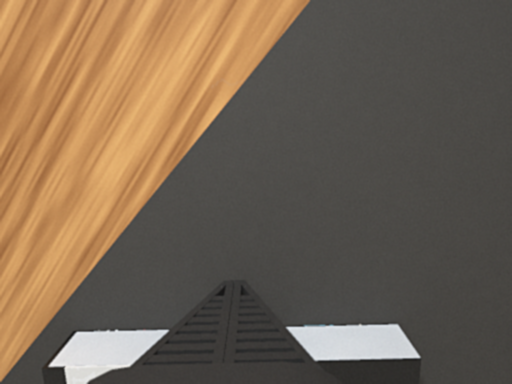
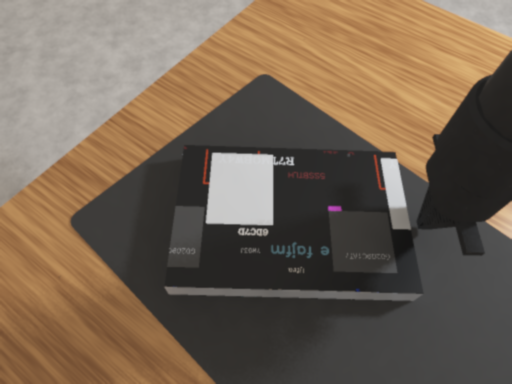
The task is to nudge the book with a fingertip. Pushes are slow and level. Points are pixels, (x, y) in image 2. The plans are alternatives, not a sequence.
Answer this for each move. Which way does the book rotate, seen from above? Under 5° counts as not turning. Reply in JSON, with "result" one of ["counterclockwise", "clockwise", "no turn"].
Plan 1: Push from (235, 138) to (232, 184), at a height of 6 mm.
{"result": "counterclockwise"}
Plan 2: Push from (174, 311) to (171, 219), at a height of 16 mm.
{"result": "clockwise"}
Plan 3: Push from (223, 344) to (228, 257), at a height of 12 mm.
{"result": "clockwise"}
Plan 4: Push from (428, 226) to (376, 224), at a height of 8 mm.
{"result": "no turn"}
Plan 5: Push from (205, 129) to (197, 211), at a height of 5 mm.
{"result": "counterclockwise"}
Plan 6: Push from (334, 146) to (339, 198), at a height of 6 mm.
{"result": "clockwise"}
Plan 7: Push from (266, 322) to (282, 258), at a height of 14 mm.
{"result": "no turn"}
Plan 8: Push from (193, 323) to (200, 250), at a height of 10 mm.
{"result": "clockwise"}
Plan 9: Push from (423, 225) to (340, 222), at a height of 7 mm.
{"result": "no turn"}
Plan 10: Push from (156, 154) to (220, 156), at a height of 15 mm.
{"result": "clockwise"}
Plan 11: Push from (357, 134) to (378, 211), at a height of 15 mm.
{"result": "clockwise"}
